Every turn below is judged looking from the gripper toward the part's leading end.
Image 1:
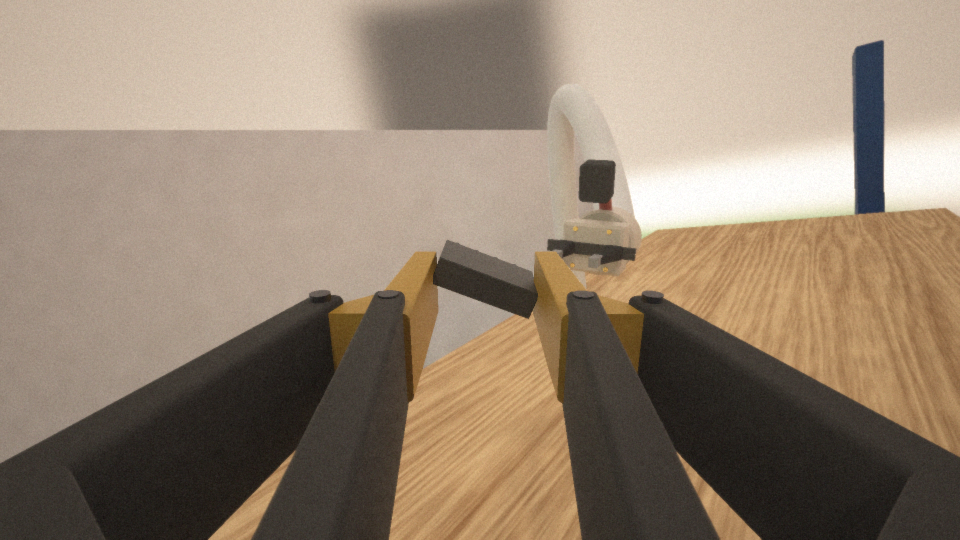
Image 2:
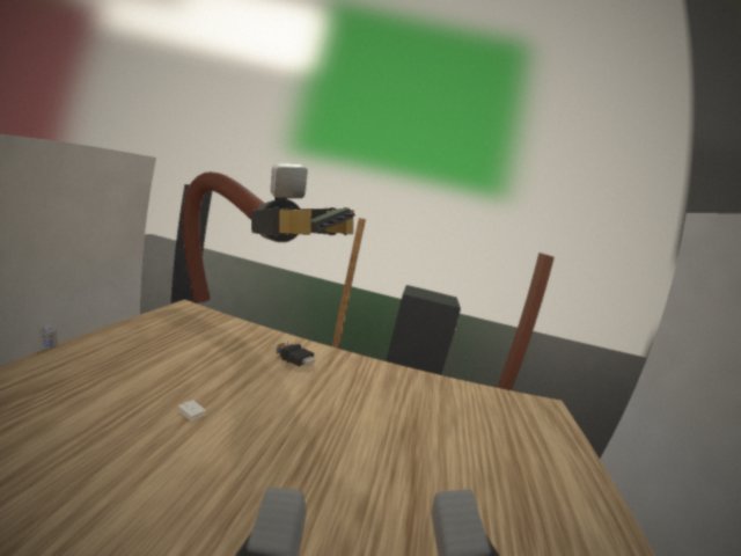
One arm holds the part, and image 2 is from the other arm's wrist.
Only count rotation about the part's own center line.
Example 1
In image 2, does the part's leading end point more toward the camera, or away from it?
toward
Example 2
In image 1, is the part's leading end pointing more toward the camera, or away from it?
away
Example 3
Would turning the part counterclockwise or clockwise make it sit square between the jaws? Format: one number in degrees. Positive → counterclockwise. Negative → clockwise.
21
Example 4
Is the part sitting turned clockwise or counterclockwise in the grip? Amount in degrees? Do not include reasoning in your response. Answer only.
clockwise, 21 degrees
